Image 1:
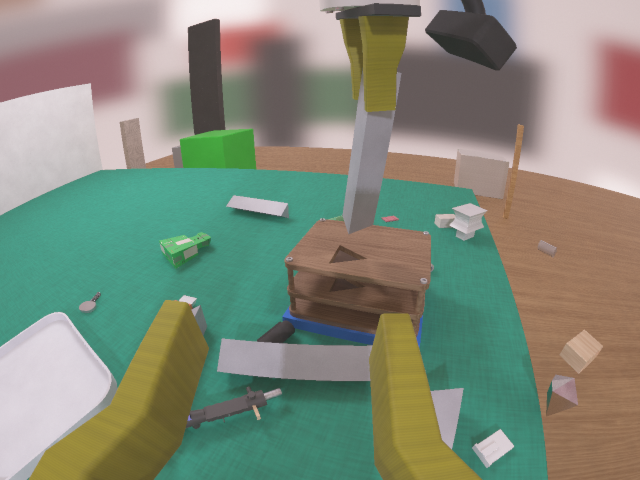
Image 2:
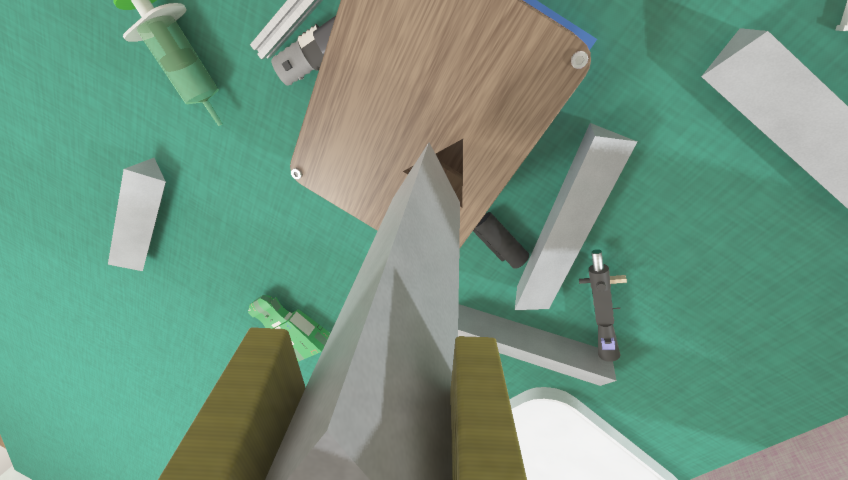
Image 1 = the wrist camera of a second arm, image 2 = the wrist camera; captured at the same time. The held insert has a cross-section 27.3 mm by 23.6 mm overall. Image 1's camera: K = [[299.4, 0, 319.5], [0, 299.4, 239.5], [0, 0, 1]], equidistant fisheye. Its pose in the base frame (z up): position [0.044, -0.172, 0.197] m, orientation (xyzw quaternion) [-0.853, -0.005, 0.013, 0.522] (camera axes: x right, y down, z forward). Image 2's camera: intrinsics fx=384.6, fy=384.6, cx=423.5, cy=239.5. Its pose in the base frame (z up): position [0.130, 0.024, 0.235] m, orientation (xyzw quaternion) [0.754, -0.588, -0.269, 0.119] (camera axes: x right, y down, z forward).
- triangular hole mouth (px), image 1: [345, 255]
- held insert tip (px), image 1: [354, 224]
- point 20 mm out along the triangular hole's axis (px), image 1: [345, 234]
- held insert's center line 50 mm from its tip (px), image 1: [364, 168]
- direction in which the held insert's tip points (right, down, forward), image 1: [-0.08, 0.80, 0.59]
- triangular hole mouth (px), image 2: [442, 173]
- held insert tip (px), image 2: [427, 181]
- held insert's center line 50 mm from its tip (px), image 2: [412, 237]
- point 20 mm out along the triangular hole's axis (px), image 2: [431, 190]
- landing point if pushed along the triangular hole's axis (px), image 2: [443, 158]
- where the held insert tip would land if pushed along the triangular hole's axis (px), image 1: [353, 254]

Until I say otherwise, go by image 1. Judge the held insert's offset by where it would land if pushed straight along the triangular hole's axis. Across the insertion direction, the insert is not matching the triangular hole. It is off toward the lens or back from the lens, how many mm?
Back from the lens, 1.5 mm.

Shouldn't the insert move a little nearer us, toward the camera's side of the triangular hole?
Yes

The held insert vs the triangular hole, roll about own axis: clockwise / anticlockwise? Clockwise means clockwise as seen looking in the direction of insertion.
anticlockwise

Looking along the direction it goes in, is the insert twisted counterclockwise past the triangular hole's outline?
Yes.

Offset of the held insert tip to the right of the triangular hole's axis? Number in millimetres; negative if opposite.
7.0

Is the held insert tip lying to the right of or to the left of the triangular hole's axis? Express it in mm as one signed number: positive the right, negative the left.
7.0

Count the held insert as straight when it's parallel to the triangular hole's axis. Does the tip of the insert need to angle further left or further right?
Further right

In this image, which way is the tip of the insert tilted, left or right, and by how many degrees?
Left, 7 degrees

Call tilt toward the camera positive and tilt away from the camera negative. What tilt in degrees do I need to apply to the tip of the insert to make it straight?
+9°
